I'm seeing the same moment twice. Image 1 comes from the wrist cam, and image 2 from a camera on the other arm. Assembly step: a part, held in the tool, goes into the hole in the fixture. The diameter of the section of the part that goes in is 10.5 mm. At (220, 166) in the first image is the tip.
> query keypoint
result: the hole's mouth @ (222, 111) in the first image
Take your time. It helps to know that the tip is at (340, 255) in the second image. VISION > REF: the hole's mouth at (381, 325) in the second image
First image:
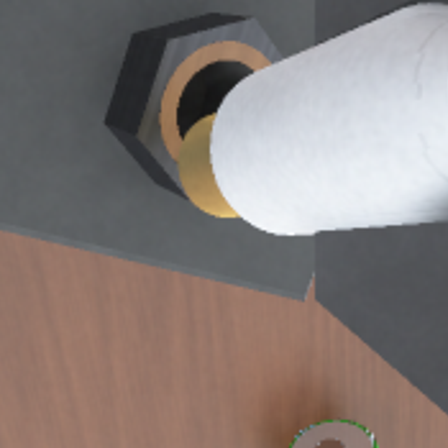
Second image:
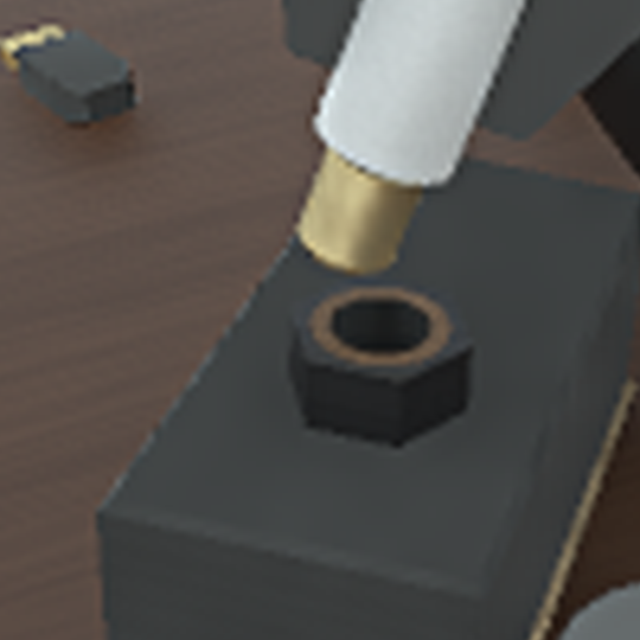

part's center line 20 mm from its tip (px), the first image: (324, 141)
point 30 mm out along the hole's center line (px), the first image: (409, 168)
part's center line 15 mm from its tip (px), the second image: (388, 136)
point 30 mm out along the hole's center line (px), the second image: (391, 77)
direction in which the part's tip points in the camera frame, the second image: [-0.42, 0.79, 0.44]
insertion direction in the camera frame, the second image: [-0.14, 0.80, 0.59]
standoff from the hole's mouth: 6 mm
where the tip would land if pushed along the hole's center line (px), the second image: (339, 305)
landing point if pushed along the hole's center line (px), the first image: (190, 154)

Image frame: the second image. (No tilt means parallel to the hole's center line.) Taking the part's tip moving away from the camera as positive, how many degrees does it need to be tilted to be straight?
4°

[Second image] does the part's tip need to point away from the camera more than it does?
yes

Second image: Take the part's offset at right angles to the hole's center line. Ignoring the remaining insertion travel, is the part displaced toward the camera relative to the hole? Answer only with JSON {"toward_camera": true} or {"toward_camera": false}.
{"toward_camera": false}

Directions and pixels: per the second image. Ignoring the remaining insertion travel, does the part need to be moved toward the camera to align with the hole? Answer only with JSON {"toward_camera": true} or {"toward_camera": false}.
{"toward_camera": true}

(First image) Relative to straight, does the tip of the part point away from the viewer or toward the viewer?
away
